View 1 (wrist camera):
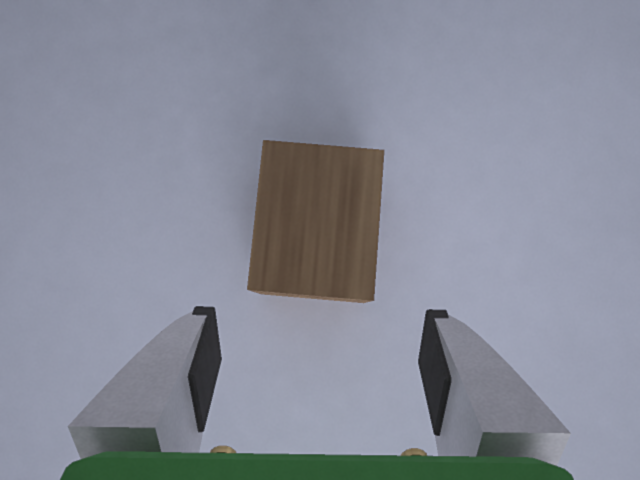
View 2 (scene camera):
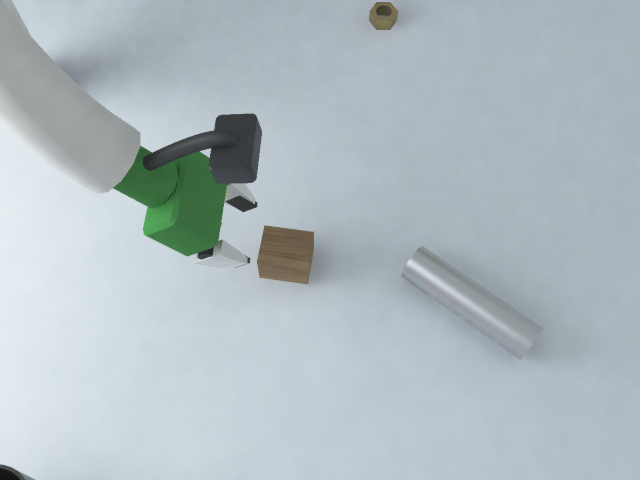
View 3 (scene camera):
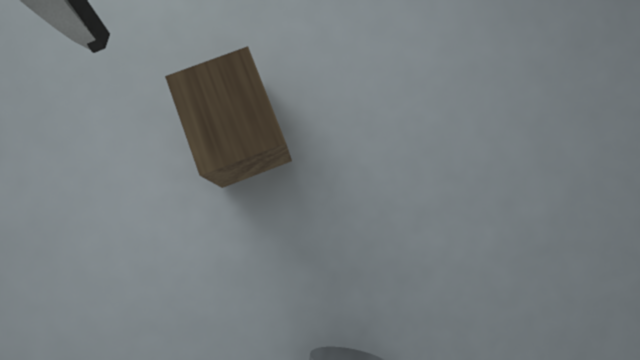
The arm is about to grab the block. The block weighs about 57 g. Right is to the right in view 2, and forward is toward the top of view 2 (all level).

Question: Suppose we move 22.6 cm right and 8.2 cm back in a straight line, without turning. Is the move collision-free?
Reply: Yes
